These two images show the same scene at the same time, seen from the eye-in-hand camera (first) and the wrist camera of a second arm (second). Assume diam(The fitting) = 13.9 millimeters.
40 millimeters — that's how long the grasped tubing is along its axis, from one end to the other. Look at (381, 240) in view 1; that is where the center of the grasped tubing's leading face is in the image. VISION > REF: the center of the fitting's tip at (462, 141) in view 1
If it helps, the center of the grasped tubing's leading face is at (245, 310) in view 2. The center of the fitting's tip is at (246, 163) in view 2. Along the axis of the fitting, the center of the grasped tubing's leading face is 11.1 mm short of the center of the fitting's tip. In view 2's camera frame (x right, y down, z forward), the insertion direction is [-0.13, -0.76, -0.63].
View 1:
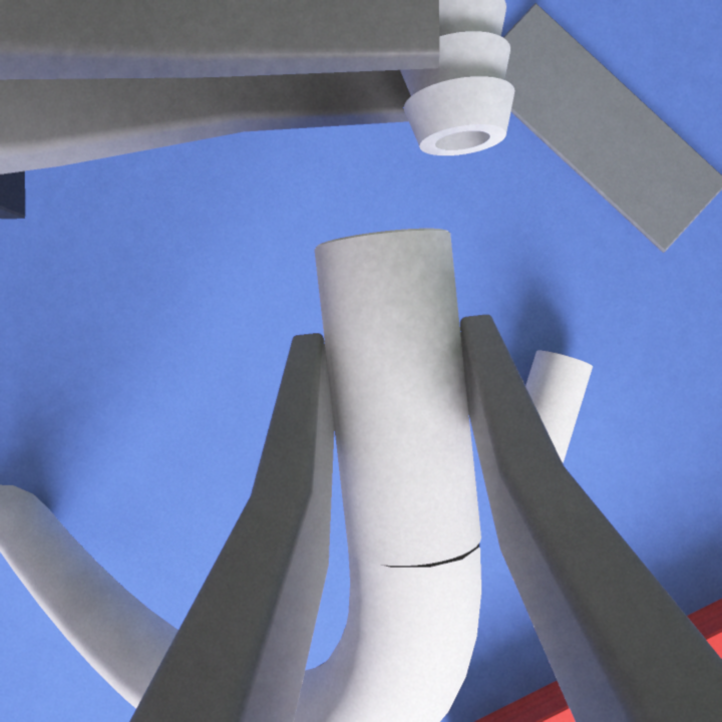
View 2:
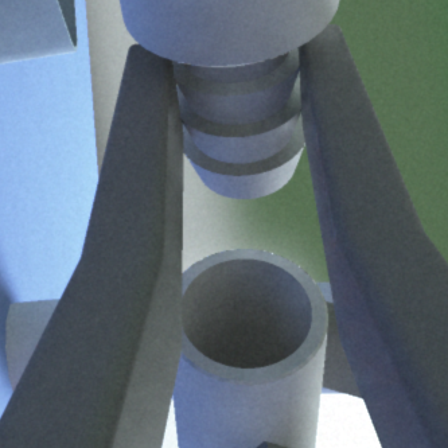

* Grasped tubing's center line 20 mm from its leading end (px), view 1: (398, 392)
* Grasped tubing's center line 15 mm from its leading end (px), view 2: (246, 386)
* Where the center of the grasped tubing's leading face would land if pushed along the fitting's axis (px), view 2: (237, 243)
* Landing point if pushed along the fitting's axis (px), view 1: (373, 155)
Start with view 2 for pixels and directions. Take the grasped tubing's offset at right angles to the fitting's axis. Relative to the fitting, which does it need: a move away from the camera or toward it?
away
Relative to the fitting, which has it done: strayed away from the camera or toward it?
toward
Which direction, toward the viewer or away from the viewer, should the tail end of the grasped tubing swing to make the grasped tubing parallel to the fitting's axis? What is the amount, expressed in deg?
1 deg toward
